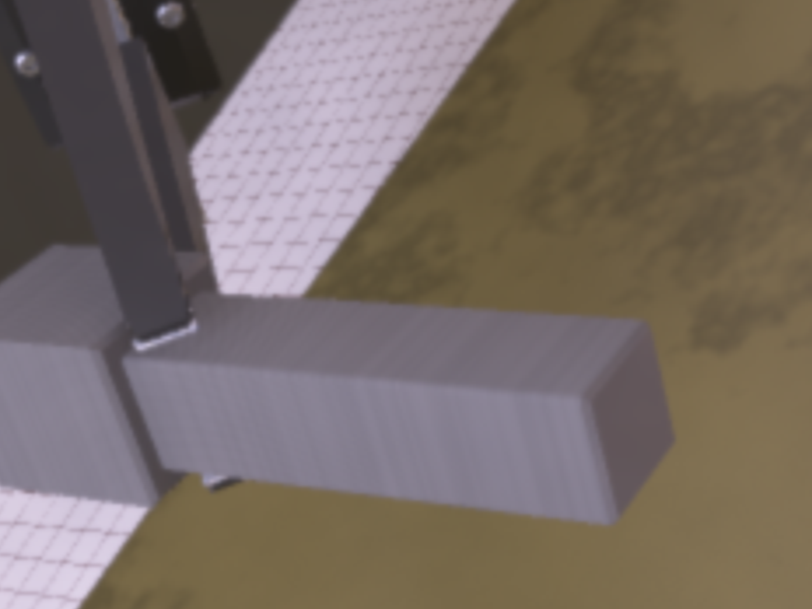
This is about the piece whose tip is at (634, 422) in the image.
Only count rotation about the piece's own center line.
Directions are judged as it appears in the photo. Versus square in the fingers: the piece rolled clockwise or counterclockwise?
Clockwise

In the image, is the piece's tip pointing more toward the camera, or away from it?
Toward

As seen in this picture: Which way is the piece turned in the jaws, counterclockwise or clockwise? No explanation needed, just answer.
Clockwise

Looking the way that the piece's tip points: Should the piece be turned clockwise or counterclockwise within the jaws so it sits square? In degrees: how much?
Clockwise, 15 degrees
